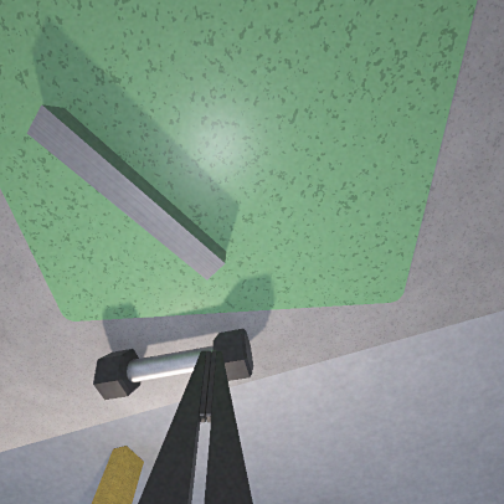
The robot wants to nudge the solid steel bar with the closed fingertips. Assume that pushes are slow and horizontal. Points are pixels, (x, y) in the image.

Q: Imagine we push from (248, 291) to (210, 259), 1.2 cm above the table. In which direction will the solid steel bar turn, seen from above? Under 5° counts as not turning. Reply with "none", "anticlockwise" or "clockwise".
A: none
